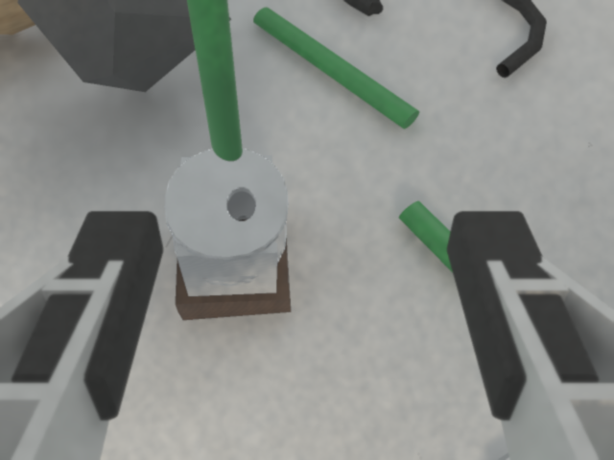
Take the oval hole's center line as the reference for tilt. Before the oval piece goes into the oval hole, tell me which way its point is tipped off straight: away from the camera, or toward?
Toward

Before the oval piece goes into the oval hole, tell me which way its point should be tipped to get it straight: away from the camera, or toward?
Away

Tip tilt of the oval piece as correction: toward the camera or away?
As correction, the tip should be tilted 3° away from the camera.

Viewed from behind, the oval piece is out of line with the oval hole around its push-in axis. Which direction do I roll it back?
Clockwise

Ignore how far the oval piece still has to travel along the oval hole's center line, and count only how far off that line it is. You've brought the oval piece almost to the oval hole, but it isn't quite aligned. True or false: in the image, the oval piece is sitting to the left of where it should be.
True

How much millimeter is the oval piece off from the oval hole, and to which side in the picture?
2 mm to the left

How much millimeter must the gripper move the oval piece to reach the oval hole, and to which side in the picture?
2 mm to the right

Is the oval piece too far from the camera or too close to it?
Too far from the camera, by 2 mm.
